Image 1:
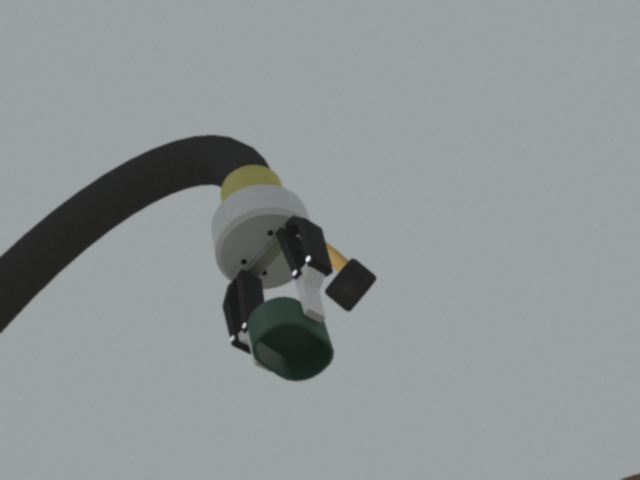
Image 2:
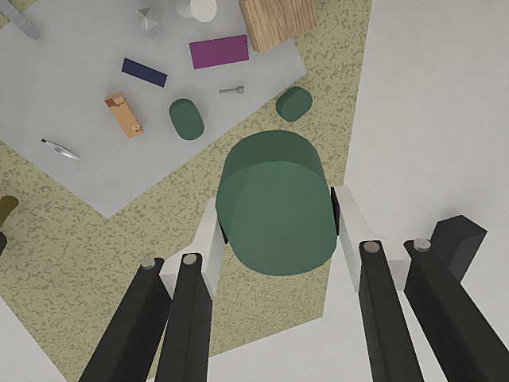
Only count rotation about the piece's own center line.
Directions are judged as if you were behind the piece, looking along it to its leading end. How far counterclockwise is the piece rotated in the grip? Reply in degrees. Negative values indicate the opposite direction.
7

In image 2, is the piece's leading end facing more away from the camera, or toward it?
Away

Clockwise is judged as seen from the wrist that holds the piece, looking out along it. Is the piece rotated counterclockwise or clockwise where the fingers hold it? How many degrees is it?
Counterclockwise, 7 degrees
